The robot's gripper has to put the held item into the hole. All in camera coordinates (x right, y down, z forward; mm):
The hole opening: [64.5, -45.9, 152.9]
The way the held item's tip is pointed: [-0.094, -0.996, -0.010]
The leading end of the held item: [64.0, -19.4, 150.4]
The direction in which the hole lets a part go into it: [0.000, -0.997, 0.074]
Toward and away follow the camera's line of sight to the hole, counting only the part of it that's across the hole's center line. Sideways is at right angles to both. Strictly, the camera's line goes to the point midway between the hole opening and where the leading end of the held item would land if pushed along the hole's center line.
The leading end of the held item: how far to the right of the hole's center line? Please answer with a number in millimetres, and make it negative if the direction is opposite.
-0.3

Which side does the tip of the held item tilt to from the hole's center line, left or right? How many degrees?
left, 3°

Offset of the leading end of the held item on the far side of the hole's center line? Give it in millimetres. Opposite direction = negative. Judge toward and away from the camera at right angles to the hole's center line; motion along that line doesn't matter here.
-0.7

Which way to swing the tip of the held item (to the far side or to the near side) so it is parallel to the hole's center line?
far side
